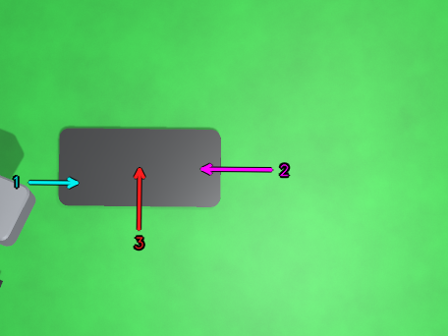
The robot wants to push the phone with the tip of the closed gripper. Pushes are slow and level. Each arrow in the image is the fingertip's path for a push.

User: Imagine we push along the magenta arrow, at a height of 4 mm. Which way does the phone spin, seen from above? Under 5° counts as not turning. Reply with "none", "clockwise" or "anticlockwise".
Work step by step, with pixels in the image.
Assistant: The push goes from (271, 169) to (202, 169).
In the image, it goes mostly left.
The center of mass is at (140, 167).
The push's line passes through the center of mass.
Pushing left, through the center of mass, slides it with almost no turn.
Answer: none
